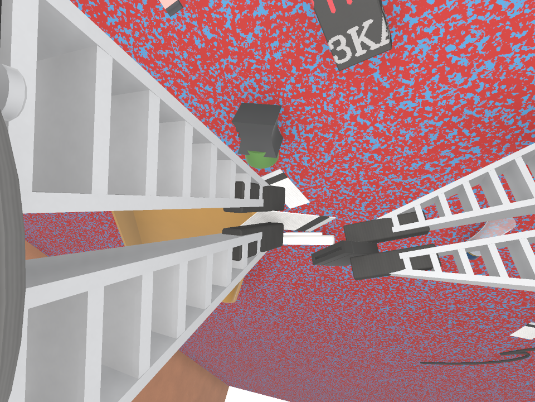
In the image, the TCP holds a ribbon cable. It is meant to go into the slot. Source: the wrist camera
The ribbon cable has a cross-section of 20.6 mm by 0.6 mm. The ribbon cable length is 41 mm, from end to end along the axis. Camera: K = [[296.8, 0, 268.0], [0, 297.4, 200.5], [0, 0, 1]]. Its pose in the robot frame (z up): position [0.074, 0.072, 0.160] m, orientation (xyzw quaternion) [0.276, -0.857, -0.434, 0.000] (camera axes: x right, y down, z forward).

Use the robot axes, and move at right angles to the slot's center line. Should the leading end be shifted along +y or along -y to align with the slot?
+y
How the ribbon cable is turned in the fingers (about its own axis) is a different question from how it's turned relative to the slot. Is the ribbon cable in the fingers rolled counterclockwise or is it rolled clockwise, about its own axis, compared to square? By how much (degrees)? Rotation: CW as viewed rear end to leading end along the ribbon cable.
25 deg counterclockwise
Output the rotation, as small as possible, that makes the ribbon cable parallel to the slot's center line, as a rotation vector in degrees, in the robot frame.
[0, 1, 0]
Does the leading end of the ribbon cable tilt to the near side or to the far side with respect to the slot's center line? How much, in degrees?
1 deg to the far side
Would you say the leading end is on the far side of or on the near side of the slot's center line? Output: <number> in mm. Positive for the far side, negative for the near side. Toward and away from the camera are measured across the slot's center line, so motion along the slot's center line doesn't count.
-1
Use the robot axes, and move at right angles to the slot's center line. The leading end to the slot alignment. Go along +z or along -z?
+z
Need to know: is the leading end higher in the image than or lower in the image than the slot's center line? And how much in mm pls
14 mm higher
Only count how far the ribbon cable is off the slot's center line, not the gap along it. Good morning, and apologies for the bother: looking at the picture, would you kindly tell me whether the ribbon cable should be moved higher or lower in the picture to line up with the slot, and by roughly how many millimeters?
Lower, by 14 mm
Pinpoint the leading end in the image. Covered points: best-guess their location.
(322, 224)
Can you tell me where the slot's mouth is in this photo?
(327, 253)
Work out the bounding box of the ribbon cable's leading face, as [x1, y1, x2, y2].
[310, 217, 335, 231]
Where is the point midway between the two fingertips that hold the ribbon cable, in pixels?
(276, 216)
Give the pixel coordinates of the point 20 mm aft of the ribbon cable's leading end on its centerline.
(289, 221)
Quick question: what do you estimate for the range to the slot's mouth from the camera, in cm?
15.9 cm
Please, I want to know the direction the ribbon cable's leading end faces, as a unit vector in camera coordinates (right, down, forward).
[0.87, 0.11, 0.49]
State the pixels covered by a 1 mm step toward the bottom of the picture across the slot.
2.0
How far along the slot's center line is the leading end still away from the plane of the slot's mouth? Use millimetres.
5 mm
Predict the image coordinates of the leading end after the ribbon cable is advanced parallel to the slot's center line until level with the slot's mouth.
(330, 225)
